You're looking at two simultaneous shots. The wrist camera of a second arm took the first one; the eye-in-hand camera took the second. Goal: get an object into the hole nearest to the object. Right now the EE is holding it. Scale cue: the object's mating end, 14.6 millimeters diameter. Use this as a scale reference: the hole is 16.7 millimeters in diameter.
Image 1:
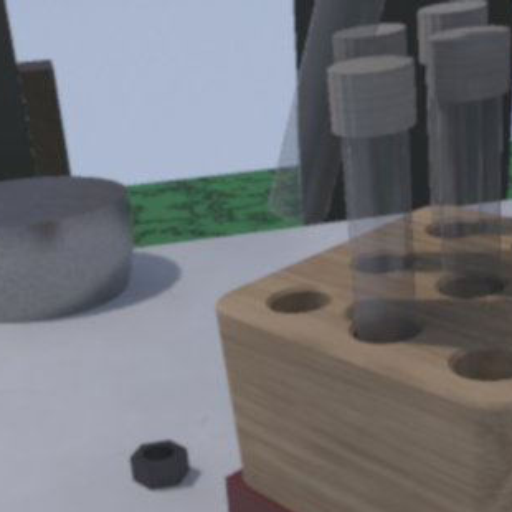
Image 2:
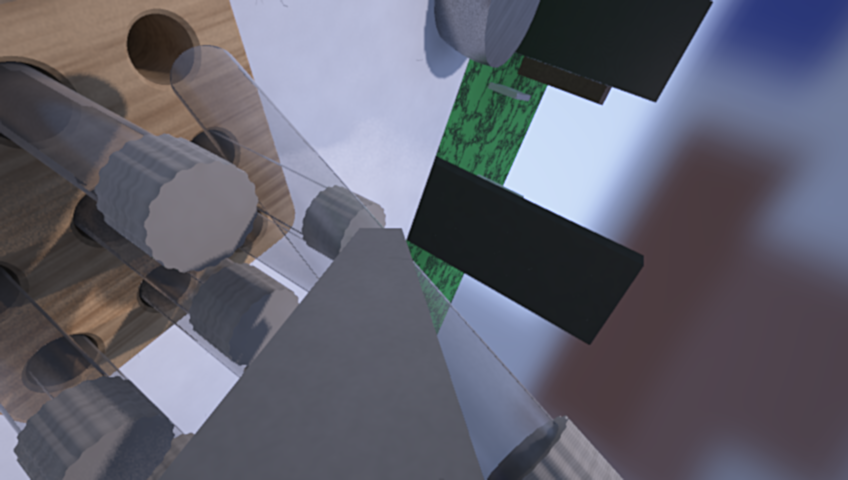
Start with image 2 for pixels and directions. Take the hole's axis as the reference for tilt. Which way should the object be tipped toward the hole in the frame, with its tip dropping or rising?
dropping

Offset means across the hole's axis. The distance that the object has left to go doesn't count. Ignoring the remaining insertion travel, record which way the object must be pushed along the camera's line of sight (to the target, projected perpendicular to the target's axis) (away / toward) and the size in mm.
Away, 6 mm

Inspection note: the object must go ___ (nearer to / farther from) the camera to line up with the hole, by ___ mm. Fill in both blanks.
Farther from, 6 mm

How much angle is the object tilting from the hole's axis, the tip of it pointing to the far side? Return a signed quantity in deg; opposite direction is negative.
1
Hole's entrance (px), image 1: (300, 299)
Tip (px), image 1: (296, 214)
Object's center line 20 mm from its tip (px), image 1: (316, 133)
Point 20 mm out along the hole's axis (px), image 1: (292, 226)
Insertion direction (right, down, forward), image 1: [0.13, 0.83, 0.54]
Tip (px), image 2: (204, 74)
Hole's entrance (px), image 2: (165, 51)
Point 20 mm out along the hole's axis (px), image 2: (215, 72)
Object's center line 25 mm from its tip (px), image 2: (264, 148)
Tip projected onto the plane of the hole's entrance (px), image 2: (139, 48)
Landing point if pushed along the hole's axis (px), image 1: (306, 307)
